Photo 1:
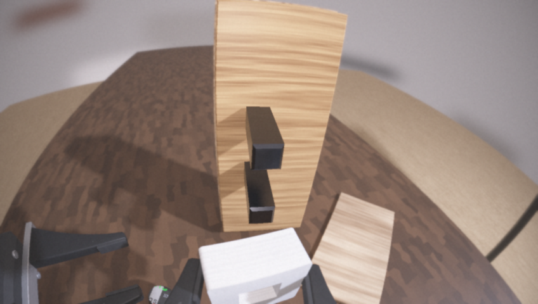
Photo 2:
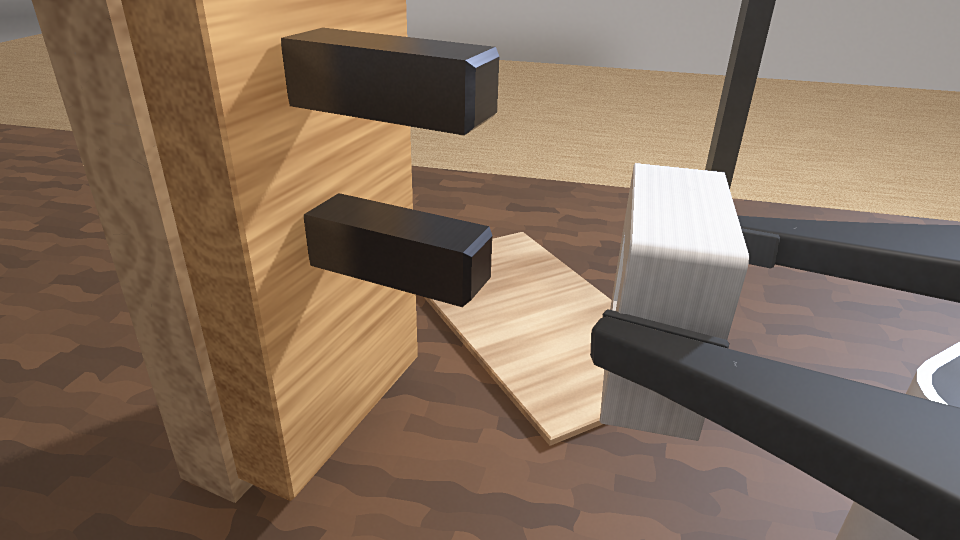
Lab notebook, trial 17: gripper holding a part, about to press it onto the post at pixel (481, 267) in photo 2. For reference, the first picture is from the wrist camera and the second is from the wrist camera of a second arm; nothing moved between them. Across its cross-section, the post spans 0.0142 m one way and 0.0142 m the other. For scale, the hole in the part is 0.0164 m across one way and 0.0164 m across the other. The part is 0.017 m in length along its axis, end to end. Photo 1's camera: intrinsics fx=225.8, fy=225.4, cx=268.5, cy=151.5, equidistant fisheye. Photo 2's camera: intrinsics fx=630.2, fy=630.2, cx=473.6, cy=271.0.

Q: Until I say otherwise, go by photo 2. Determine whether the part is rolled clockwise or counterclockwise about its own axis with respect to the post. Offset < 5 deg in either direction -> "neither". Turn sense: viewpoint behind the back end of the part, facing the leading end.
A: neither

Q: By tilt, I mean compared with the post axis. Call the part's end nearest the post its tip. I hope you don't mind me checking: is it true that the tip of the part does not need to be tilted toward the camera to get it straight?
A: Yes

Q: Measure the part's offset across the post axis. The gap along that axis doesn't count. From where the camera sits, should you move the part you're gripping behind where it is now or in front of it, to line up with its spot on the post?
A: Behind

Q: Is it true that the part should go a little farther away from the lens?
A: Yes

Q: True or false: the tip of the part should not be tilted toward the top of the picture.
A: False

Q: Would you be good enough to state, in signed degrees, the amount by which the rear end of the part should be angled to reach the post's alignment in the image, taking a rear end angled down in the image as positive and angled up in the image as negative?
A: +6°

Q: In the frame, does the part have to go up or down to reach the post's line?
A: It has to go down in the frame.

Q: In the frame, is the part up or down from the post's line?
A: It's up from the line in the frame.
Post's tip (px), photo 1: (262, 217)
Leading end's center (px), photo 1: (247, 261)
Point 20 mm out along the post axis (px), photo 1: (267, 247)
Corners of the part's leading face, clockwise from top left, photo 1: (197, 246), (293, 226), (281, 268), (209, 285)
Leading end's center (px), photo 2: (617, 286)
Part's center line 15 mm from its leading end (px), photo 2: (700, 298)
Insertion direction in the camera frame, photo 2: [-0.91, -0.23, 0.35]
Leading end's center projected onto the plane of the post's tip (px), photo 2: (460, 249)
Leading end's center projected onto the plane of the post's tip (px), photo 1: (241, 205)
